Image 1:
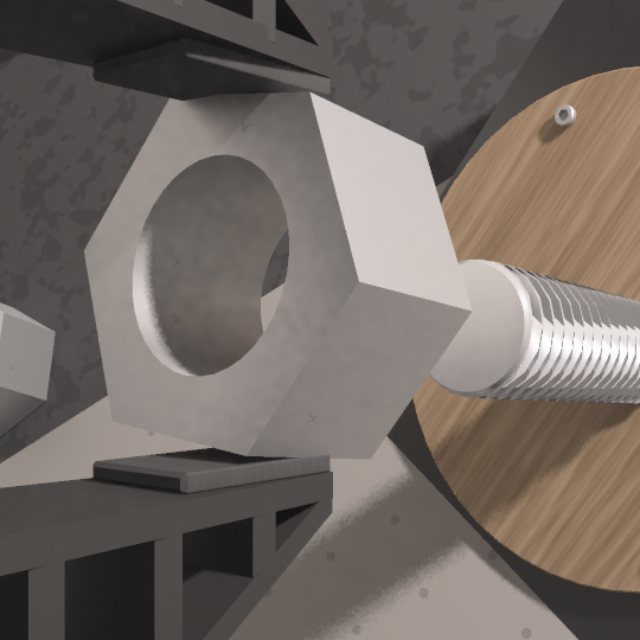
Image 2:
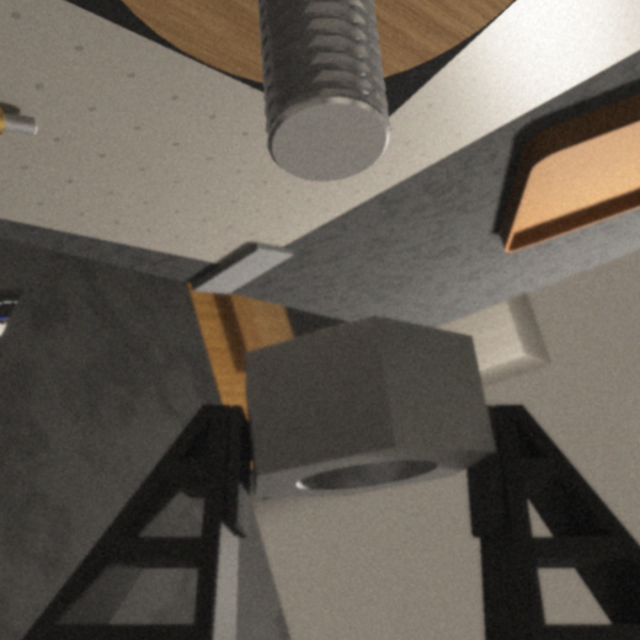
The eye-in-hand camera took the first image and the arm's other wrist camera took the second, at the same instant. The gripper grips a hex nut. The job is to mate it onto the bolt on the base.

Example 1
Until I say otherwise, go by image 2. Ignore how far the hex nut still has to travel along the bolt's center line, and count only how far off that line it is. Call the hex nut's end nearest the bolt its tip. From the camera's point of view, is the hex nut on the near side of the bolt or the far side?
The far side.
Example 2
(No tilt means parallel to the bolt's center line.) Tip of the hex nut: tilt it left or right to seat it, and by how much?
Right by 2.5°
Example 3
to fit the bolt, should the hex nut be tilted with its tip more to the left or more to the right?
right
